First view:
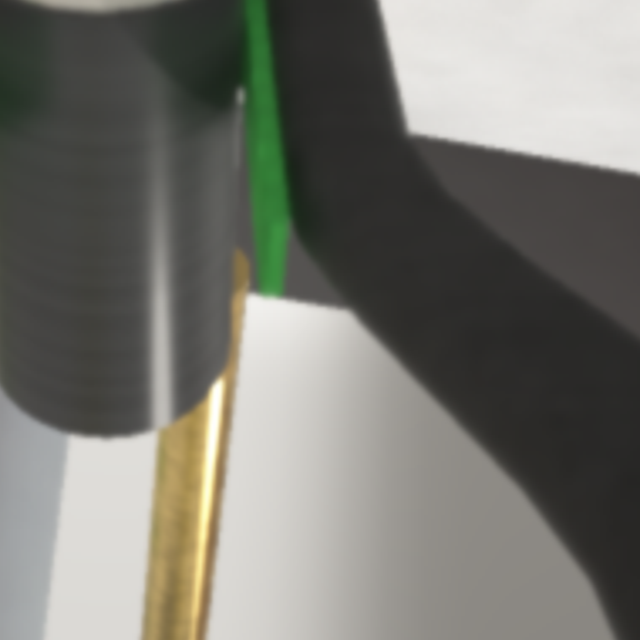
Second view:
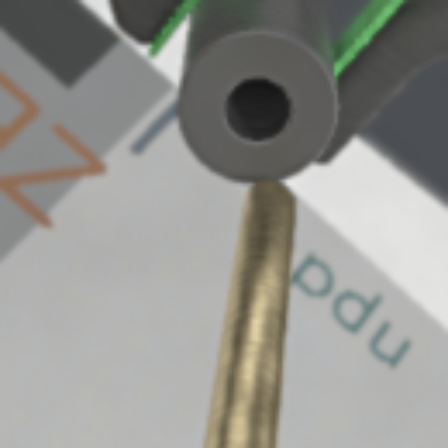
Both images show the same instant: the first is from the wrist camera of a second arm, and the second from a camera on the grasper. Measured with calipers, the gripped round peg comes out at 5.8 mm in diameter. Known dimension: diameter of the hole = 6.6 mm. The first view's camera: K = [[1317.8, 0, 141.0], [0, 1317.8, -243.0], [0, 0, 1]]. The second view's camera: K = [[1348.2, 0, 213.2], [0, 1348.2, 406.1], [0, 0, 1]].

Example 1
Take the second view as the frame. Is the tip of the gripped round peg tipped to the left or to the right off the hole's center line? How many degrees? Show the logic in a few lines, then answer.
Tip at [269, 205]
30 mm back along its center line: [252, 348]
If it were straight, that would be at [272, 351]
The difference has a component of 19.7 px to the left
At about 11.63 px/mm, that's 19.7 / 11.63 = 1.7 mm
Its rear end leans asin(1.7 / 30) = 3° that way, so its tip points to the right
=> 3° right

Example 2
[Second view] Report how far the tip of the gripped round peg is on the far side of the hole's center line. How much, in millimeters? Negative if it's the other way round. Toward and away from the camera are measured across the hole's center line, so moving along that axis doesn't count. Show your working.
The second view: tip at [269, 205], hole at [257, 111]
The first view: tip at [210, 267], hole at [109, 335]
Let g be the gap along the axis, d the offset away from the second view's camera, and s the offset to the right in the second view
s ≈ 1.2 mm
In the second view it looks 9.6 mm out along the axis: 0.35 g + 0.94 d - 0.01 s = 9.6
In the first view it looks -4.4 mm out along the axis: 0.67 g - 0.56 d + 0.48 s = -4.4
Solving: g = 0.9 mm, d = 9.9 mm
=> 9.9

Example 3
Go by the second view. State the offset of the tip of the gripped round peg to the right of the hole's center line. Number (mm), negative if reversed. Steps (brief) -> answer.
Tip at [269, 205], hole at [257, 111]
Gap along the axis ≈ 1.0 mm
Pushed straight in, it lands at [269, 201]
Its miss has a component of 11.8 px to the right
Scale that way ≈ 9.68 px/mm
Offset = 11.8 / 9.68 = 1.2 mm
=> 1.2
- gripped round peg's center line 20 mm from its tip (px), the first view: [191, 452]
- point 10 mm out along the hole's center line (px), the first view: [110, 439]
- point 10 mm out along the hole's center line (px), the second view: [257, 149]
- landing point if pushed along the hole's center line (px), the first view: [210, 257]

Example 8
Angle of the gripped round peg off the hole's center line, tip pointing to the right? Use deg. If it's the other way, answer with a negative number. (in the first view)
3

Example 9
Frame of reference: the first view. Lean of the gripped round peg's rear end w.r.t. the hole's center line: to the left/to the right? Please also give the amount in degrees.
3° left
